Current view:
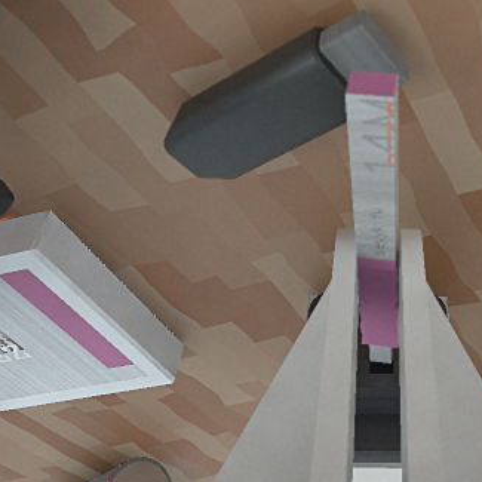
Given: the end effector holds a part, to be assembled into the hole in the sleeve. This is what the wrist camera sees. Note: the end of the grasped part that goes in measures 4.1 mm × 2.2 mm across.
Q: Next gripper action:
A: Roll the part 7° anticlockwise, as seen from its back end. Then slide it straight in.
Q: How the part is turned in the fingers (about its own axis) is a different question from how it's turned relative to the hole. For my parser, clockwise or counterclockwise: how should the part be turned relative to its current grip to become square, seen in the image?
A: counterclockwise
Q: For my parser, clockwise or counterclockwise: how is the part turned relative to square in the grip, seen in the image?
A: clockwise
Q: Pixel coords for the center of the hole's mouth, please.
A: (381,366)
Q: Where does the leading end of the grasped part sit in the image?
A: (381,356)
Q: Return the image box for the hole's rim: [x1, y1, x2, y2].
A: [370, 359, 393, 373]
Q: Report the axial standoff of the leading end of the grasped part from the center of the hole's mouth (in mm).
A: 3.7
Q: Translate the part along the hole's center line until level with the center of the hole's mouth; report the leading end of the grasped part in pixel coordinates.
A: (381,366)
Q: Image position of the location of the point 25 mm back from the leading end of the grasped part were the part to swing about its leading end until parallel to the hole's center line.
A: (382,283)
